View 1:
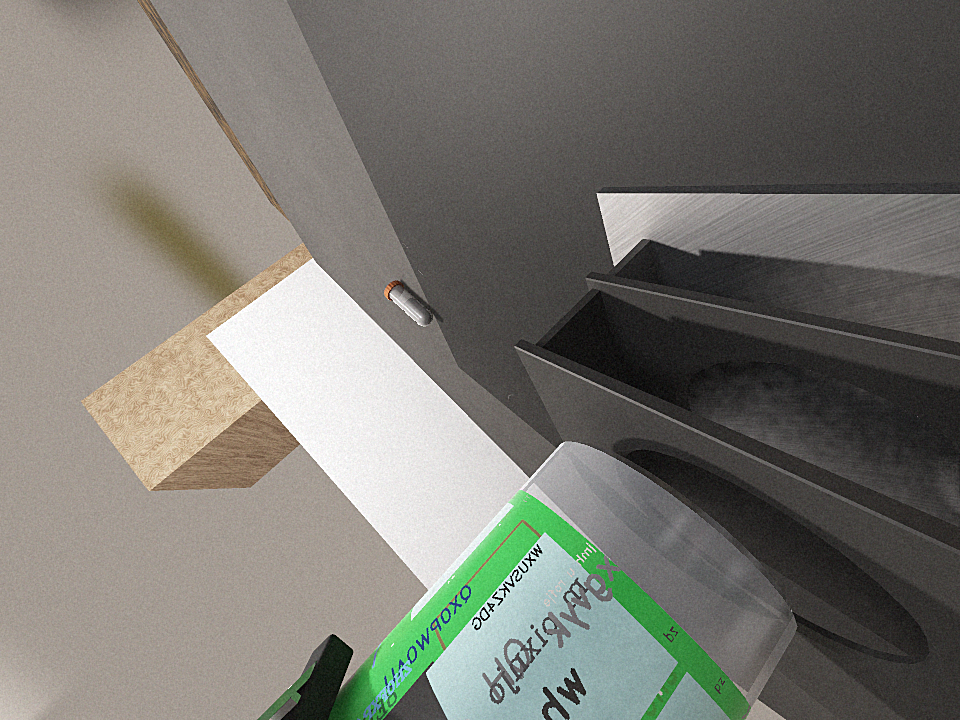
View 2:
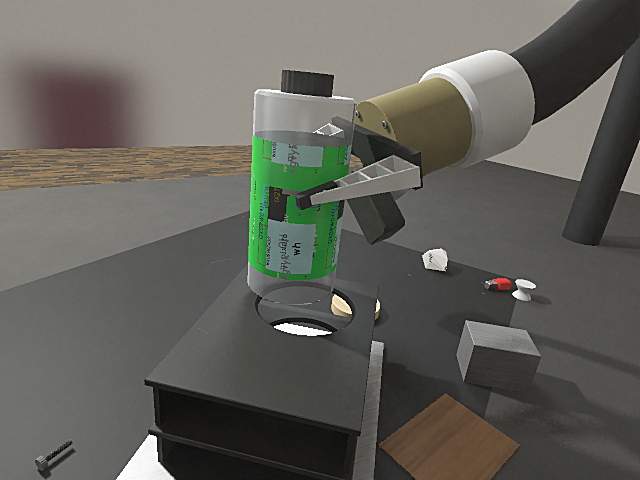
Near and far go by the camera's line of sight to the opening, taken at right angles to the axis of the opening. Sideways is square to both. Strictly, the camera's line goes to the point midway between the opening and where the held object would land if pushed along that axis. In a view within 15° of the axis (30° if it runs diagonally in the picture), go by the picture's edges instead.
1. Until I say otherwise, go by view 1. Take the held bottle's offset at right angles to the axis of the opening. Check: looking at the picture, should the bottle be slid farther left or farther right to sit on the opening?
Farther right

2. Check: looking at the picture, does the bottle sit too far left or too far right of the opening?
Too far left

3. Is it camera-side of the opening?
Yes.

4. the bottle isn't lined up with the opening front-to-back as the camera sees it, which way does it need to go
back, away from the camera
